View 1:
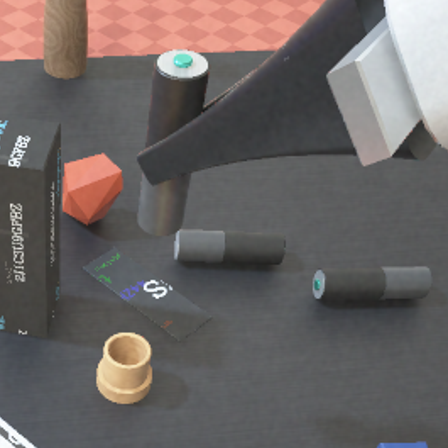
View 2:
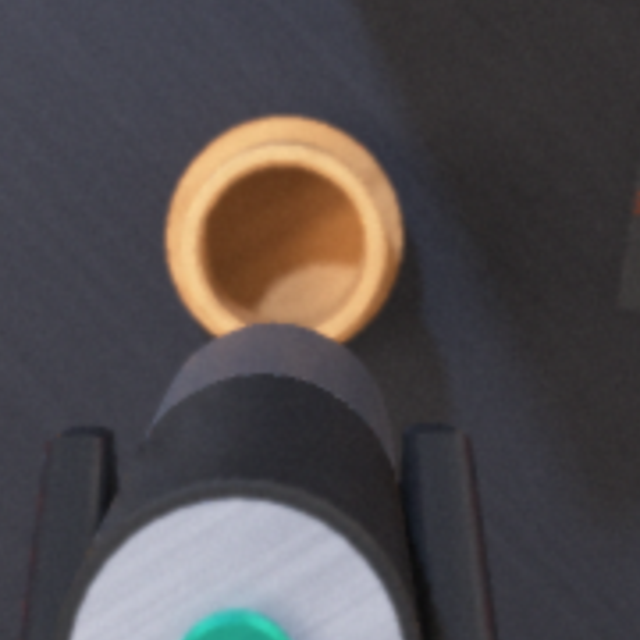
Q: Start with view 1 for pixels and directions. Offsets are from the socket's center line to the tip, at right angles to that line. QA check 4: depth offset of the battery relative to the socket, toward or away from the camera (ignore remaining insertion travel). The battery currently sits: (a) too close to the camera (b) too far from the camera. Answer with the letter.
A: a

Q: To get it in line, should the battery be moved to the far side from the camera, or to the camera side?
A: To the far side from the camera, 3.0 mm.

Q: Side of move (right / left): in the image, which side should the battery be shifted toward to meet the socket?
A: Left

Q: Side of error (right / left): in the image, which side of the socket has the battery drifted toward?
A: Right

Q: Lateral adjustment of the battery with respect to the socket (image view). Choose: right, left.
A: Left
